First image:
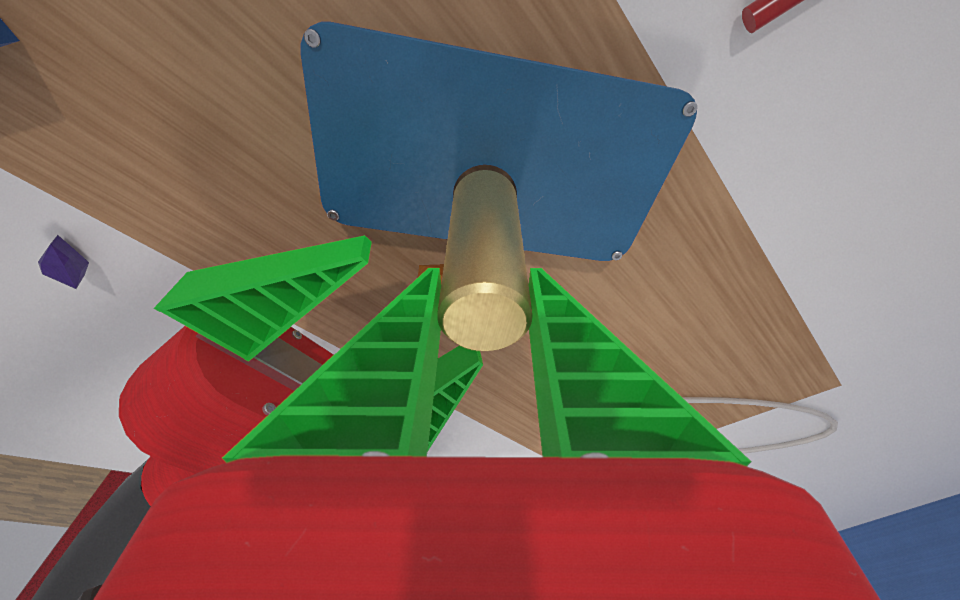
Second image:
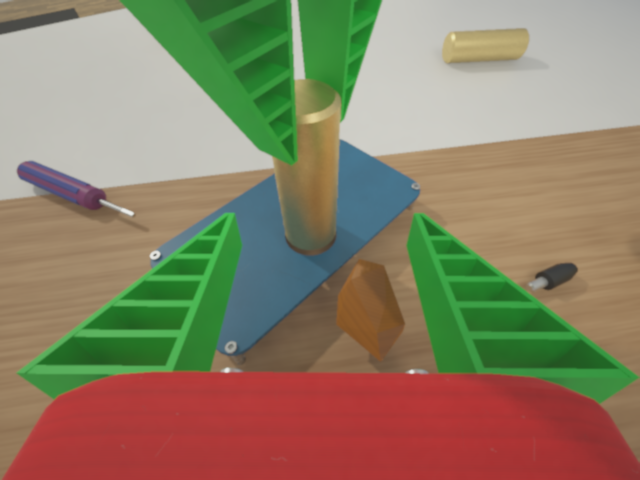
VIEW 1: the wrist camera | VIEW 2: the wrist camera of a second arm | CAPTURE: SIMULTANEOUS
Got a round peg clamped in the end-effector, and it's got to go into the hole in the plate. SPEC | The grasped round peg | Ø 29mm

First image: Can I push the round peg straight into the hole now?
Yes. It's lined up and straight, so guide it straight in.
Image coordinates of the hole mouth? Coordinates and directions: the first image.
(484, 196)
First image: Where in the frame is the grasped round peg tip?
(484, 198)
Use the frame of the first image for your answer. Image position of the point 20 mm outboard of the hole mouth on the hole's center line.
(484, 217)
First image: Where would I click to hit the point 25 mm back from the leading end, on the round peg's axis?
(484, 227)
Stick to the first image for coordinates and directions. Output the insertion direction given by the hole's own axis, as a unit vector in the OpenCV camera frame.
[0.01, -0.67, 0.74]
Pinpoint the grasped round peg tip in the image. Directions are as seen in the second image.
(310, 231)
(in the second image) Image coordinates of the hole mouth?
(310, 234)
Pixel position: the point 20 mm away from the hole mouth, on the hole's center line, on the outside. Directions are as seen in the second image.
(309, 211)
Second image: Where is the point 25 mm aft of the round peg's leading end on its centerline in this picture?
(308, 200)
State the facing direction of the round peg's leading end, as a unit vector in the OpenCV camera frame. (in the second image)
[0.02, 0.59, 0.80]
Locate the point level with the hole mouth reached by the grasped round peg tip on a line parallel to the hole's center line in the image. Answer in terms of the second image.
(310, 234)
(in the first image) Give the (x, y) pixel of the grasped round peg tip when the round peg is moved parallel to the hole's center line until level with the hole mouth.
(484, 196)
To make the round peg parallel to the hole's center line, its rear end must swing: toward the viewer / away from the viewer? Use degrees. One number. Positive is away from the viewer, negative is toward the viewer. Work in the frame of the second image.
0
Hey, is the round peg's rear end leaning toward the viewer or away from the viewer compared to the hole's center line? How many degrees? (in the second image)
0°
